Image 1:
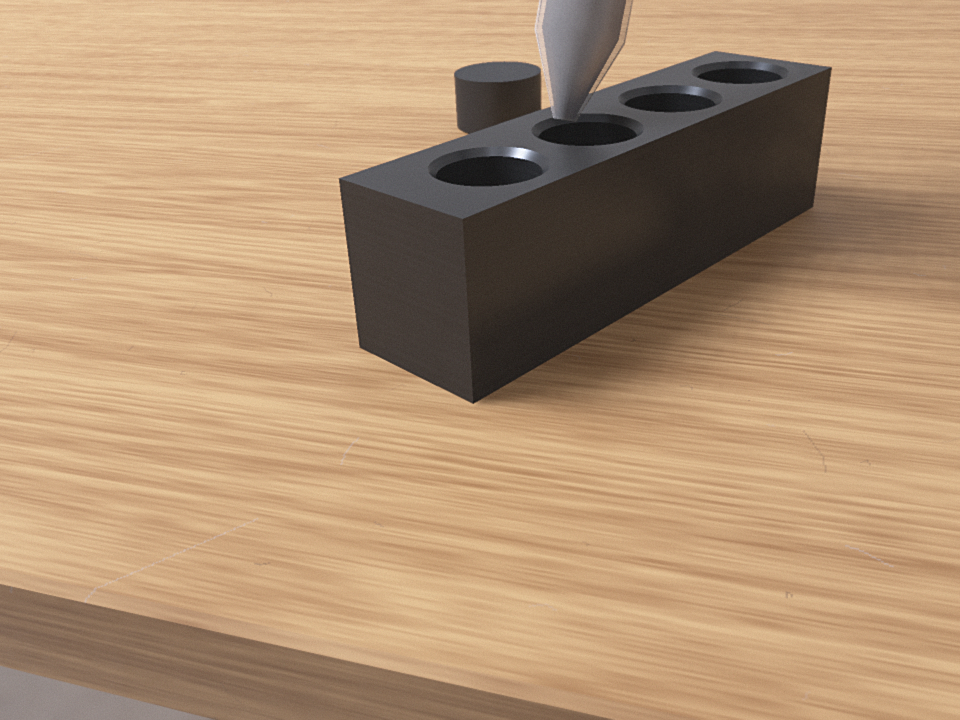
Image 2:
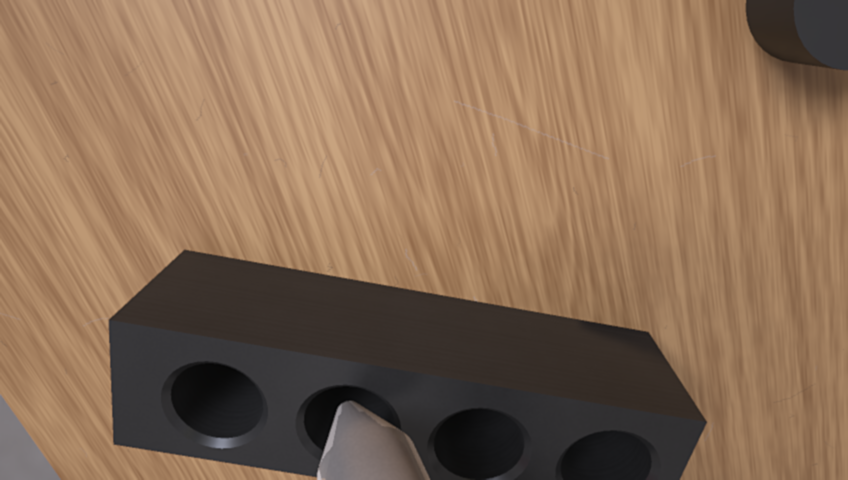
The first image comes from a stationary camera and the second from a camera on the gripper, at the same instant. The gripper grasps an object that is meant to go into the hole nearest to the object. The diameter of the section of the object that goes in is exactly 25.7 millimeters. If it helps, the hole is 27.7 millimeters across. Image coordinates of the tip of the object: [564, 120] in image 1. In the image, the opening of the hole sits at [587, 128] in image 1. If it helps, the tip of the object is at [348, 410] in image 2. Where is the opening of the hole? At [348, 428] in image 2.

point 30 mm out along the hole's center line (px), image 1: [588, 17]
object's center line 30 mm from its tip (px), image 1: [584, 11]
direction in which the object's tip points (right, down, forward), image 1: [-0.17, 0.96, 0.21]
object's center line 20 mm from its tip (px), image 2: [364, 458]
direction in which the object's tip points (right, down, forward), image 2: [-0.34, -0.36, 0.87]
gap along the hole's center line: 1.3 mm
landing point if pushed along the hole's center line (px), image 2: [348, 407]
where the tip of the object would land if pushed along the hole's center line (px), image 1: [564, 124]
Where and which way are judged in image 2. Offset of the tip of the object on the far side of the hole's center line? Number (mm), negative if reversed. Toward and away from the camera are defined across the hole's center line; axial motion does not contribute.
-7.7
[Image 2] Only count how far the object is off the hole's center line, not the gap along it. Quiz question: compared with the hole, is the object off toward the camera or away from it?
Toward it
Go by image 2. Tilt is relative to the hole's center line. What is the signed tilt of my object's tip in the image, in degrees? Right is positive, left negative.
-20.8°
